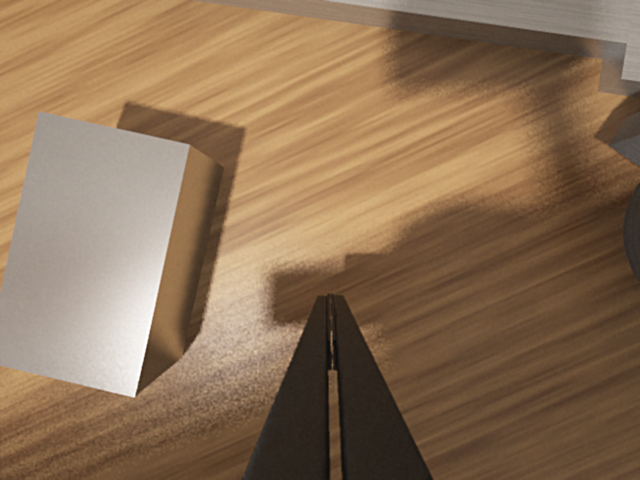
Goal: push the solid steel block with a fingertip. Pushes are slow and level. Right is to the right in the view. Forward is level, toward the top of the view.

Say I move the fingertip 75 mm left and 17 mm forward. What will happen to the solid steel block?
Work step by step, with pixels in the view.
The push goes from (330, 307) to (99, 253).
In the view, it goes mostly left.
The center of mass is at (120, 251). Projected to the push's height, it's at (101, 253).
The push's line passes through the center of mass.
Pushing left, through the center of mass, slides it with almost no turn.
Answer: It slides along with almost no turn.
